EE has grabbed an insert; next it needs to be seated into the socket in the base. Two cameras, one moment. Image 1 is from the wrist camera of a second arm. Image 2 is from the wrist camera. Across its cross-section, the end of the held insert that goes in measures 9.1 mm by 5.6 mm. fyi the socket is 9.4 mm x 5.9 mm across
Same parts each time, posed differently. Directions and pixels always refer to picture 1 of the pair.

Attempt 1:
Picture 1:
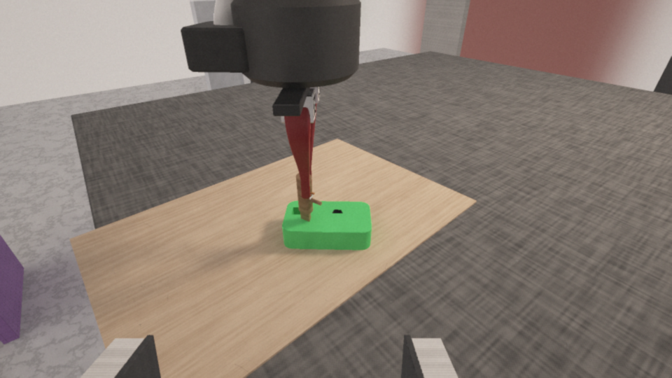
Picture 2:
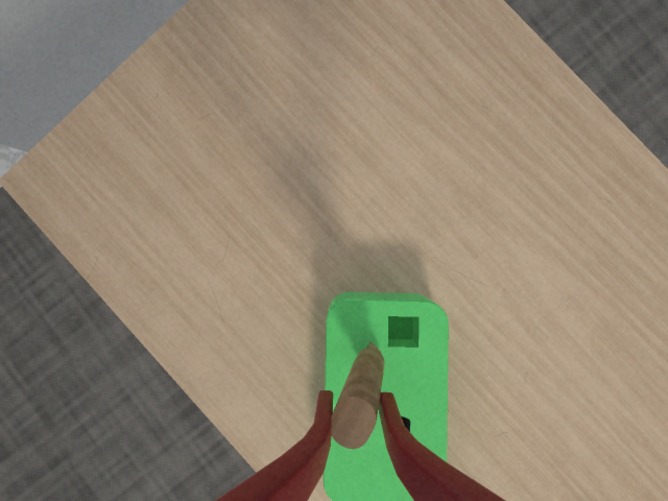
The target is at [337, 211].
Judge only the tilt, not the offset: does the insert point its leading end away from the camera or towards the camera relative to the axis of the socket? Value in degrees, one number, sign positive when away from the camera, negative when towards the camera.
10
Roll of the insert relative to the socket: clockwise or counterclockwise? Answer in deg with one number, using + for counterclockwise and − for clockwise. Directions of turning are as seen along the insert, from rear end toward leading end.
-27
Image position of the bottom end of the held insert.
[306, 218]
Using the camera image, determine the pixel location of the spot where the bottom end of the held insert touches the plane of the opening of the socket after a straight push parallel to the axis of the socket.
[306, 219]

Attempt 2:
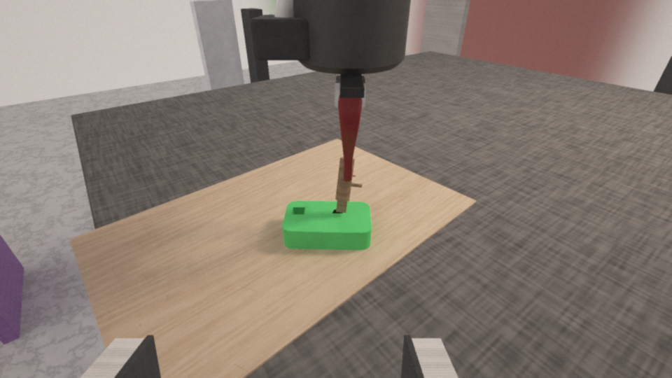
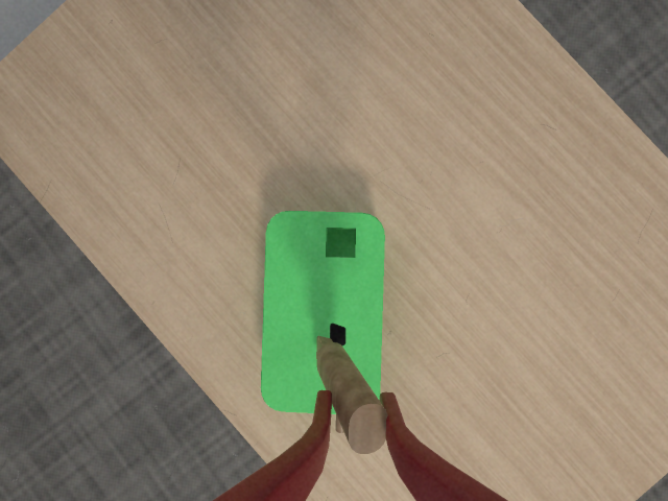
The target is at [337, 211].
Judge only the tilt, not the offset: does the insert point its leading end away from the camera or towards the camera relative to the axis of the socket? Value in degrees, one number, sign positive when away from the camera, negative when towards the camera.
-16
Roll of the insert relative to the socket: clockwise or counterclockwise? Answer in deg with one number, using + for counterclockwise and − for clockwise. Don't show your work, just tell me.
1
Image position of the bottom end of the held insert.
[340, 211]
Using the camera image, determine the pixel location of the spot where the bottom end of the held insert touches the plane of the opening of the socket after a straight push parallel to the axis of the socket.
[340, 214]

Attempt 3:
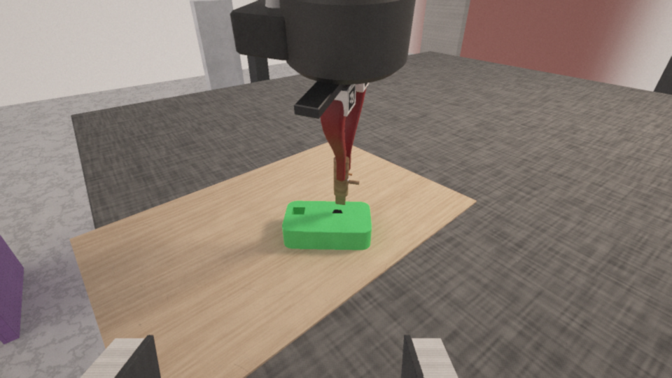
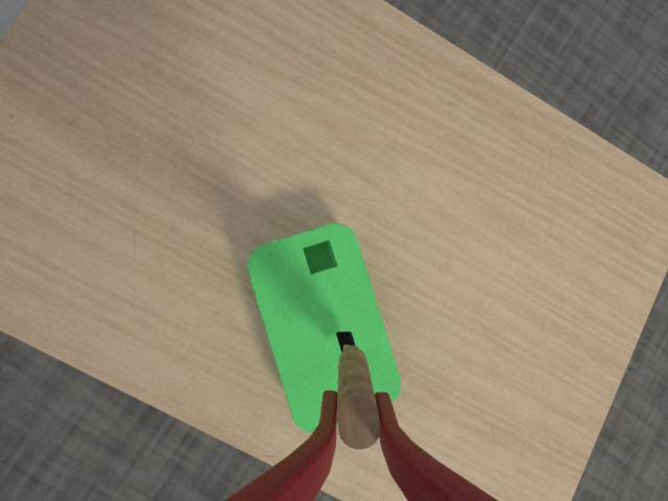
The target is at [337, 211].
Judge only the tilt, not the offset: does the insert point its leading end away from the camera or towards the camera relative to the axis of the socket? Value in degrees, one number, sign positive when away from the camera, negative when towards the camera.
9
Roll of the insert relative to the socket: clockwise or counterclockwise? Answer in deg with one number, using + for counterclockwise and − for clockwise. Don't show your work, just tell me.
-9
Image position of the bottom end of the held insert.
[340, 202]
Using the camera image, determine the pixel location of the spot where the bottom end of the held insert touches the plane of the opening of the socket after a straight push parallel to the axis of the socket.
[340, 211]

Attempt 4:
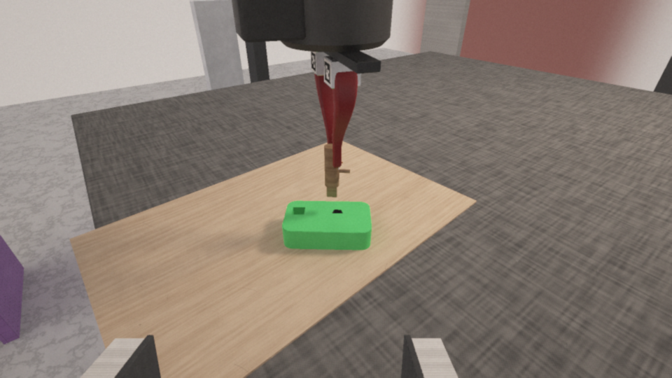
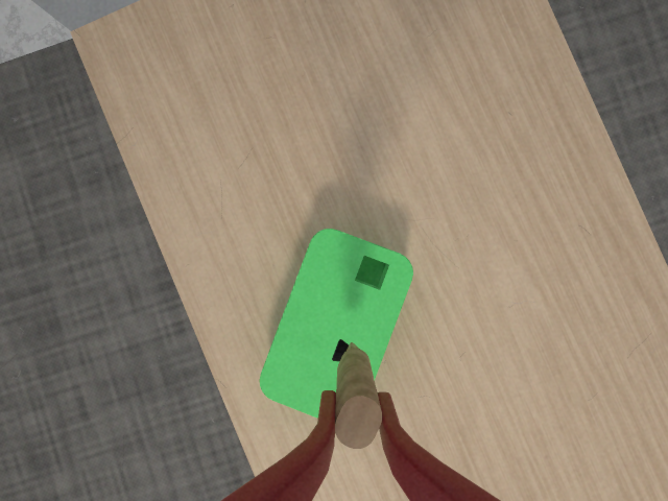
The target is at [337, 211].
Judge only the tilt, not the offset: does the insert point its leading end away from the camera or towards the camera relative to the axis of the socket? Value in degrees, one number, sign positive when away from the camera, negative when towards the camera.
0
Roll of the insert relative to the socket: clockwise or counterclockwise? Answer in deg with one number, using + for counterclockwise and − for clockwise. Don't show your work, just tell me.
-4
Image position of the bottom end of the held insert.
[332, 195]
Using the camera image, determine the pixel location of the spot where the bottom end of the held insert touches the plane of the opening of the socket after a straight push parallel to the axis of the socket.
[332, 209]

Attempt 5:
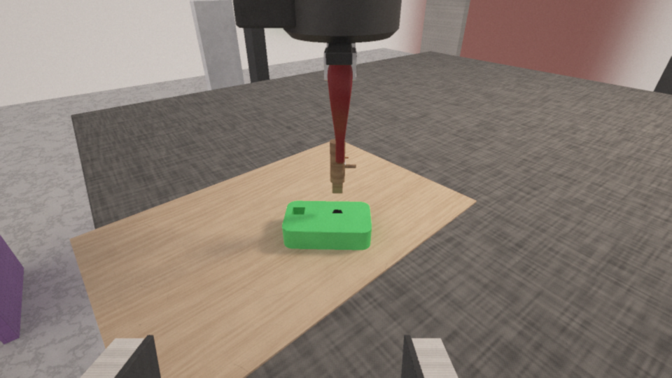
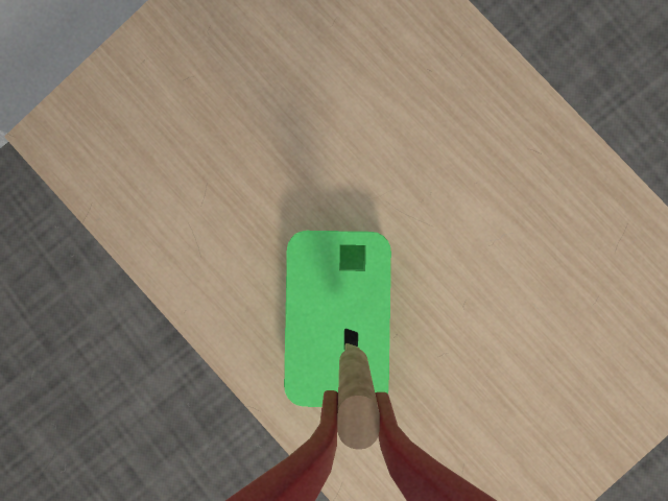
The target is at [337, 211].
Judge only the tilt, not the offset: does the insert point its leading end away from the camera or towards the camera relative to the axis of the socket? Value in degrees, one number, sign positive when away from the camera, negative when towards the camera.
0
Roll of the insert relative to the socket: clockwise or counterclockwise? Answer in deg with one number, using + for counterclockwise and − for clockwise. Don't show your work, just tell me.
0
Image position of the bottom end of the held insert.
[337, 191]
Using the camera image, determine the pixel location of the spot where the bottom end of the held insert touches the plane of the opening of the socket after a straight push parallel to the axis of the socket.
[337, 211]

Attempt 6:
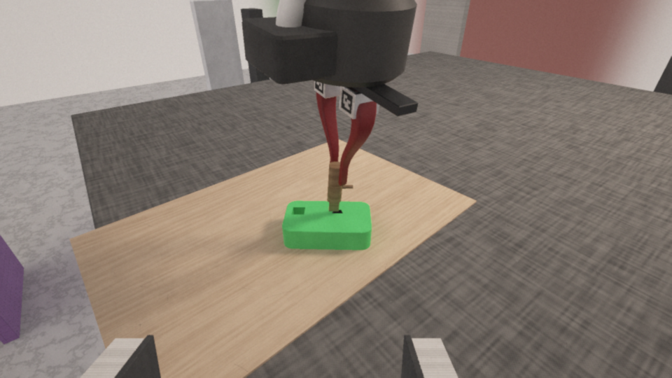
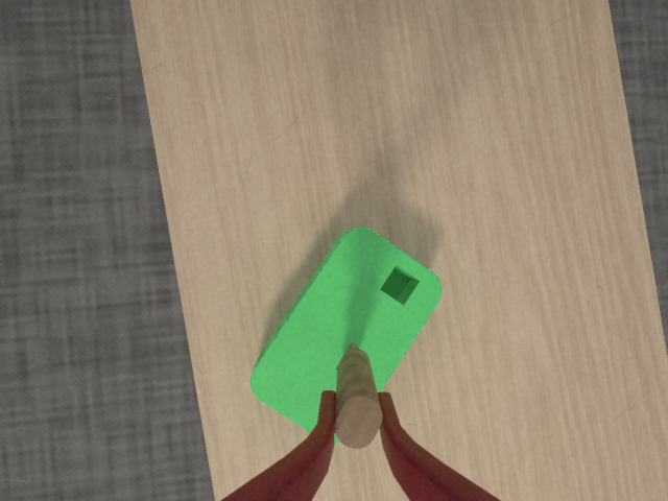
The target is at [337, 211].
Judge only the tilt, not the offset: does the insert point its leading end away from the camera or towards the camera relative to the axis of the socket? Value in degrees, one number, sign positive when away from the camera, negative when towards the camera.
6
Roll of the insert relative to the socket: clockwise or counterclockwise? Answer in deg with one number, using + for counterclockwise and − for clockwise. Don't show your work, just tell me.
8
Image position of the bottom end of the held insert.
[333, 209]
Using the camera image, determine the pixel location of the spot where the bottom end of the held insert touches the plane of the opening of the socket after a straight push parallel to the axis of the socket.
[333, 212]
